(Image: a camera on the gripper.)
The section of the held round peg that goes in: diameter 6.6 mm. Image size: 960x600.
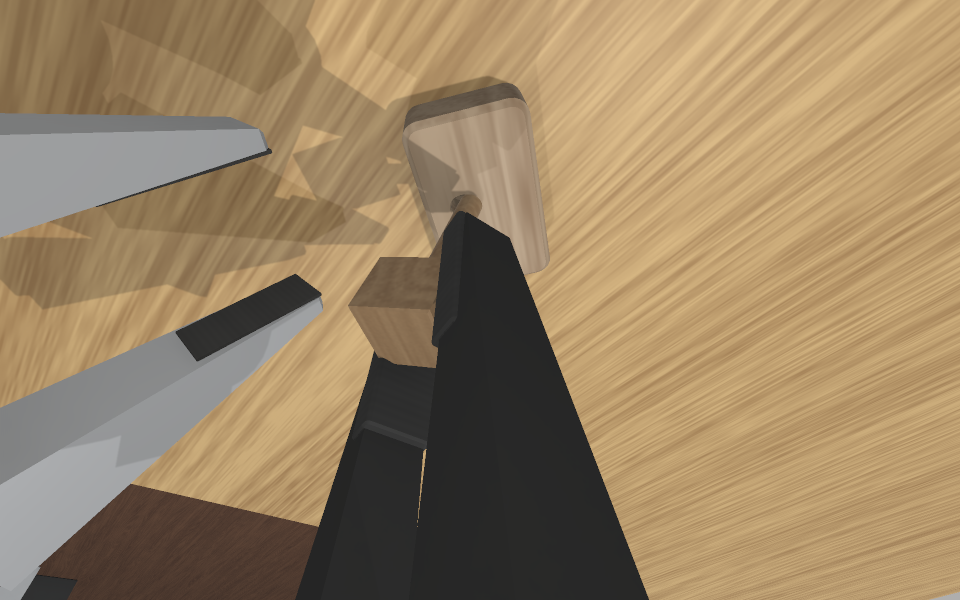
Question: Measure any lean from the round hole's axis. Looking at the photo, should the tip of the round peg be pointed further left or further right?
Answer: It should be pointed further left.
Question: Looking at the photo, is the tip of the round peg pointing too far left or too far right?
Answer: It's pointing too far right.
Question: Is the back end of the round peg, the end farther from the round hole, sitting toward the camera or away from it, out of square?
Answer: Away from it
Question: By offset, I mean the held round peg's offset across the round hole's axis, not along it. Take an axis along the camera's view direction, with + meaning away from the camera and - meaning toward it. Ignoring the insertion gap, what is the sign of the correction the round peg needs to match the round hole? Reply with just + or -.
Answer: +
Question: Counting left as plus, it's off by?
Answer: -2 mm
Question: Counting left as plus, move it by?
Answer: 2 mm
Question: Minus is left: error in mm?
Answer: 2 mm
